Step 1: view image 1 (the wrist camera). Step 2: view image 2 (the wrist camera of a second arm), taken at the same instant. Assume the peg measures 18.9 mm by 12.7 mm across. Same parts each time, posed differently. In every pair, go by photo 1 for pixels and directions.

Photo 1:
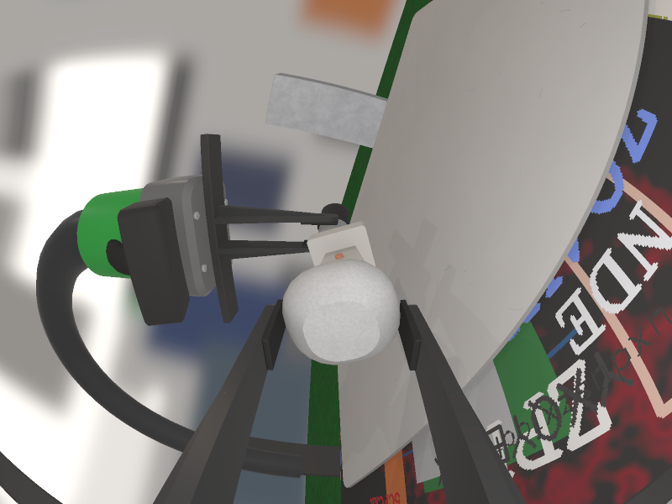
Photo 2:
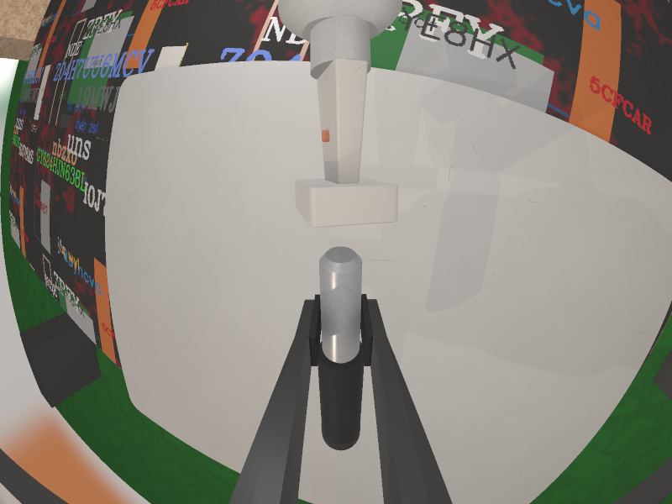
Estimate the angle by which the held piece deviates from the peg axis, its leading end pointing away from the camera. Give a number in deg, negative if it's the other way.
0

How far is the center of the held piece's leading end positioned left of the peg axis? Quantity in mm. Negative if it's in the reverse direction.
-5

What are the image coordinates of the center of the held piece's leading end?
(341, 248)

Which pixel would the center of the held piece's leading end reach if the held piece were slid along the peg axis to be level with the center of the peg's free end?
(341, 242)

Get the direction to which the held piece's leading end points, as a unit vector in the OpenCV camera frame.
[0.02, -0.33, 0.94]

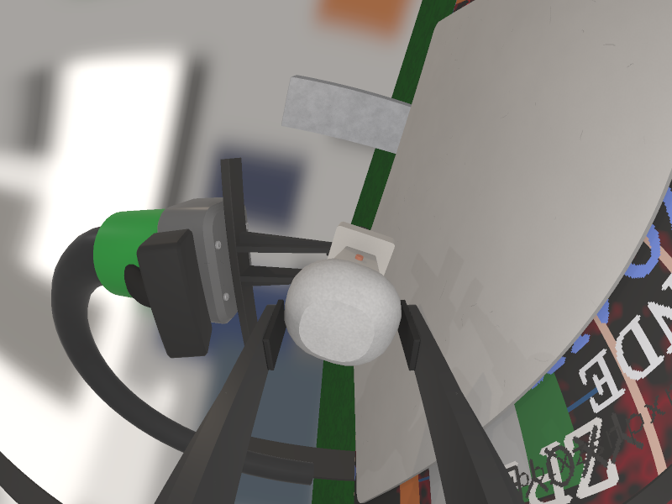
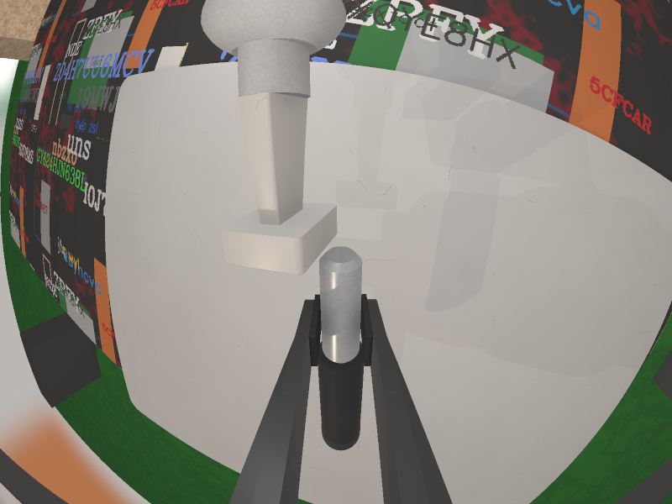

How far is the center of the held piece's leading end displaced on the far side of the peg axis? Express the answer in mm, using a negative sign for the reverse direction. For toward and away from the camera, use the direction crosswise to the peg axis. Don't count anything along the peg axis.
-16

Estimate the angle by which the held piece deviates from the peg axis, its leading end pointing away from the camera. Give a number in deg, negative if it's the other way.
1

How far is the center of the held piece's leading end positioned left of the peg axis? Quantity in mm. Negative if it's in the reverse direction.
-2

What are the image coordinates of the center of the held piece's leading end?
(361, 250)

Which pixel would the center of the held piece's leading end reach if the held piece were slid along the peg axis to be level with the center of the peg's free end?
(361, 248)

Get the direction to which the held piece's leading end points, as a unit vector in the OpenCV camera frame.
[0.18, -0.32, 0.93]

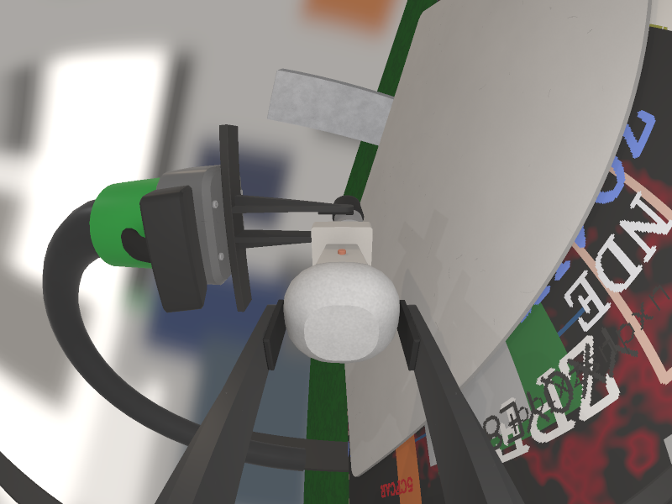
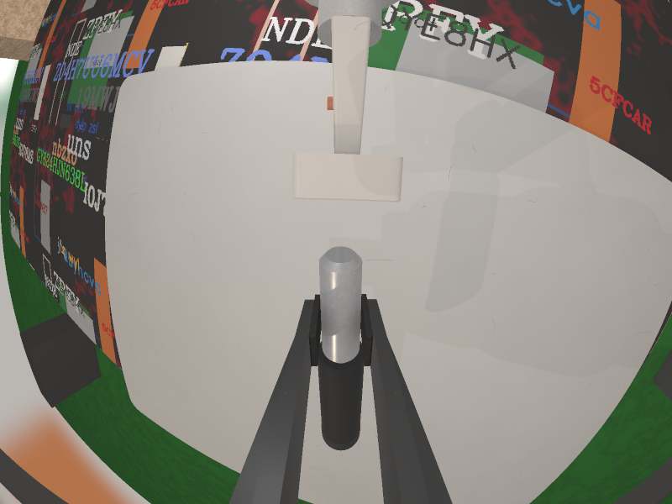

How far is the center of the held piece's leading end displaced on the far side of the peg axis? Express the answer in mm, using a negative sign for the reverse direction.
1

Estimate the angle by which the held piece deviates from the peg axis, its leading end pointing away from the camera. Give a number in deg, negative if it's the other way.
-2

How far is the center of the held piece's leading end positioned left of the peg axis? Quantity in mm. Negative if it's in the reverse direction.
4

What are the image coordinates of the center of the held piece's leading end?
(341, 242)

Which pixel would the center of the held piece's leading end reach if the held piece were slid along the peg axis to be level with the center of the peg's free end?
(341, 232)

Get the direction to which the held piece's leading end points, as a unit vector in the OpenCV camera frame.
[0.02, -0.38, 0.93]

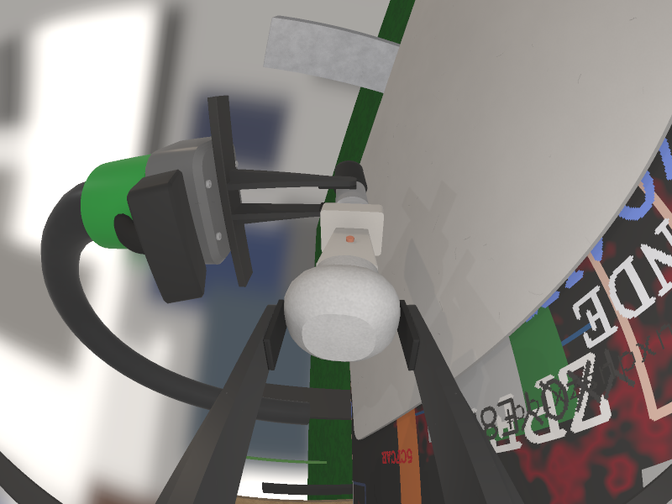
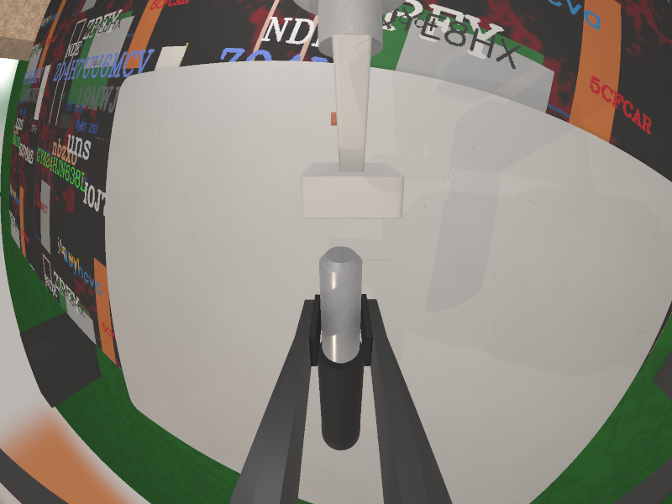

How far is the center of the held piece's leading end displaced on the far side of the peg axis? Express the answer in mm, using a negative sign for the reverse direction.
3

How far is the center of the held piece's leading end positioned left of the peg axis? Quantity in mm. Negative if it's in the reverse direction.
1

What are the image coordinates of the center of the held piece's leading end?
(352, 224)

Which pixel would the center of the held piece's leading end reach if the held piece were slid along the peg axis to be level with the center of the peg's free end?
(351, 213)

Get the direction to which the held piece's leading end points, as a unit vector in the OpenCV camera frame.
[0.10, -0.52, 0.85]
